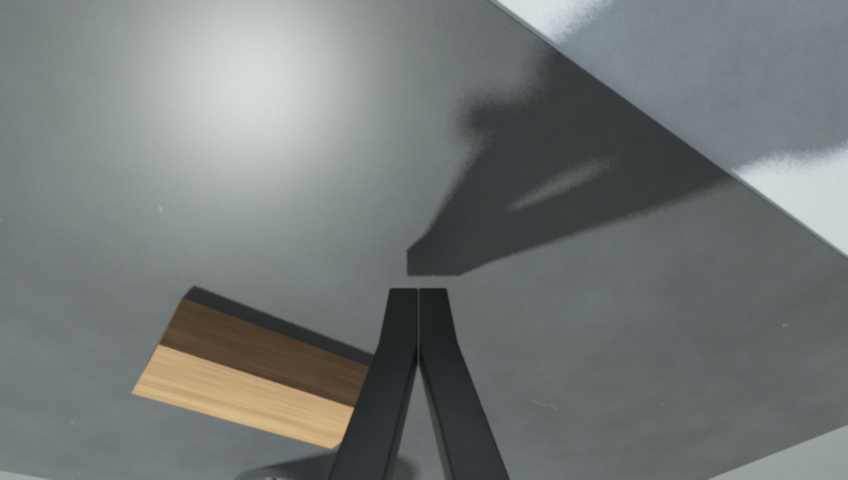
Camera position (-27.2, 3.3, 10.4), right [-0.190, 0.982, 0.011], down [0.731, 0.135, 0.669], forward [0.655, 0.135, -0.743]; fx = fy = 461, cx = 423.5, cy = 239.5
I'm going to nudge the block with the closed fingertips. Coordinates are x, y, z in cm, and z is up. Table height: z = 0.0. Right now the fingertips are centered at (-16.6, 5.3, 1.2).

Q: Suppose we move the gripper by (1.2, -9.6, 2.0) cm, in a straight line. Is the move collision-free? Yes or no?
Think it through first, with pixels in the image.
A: Path of the gripper's tip: (418, 301) to (47, 346)
Height above the table: 1.2 cm to 3.3 cm
Nothing is in the way.
Answer: Yes
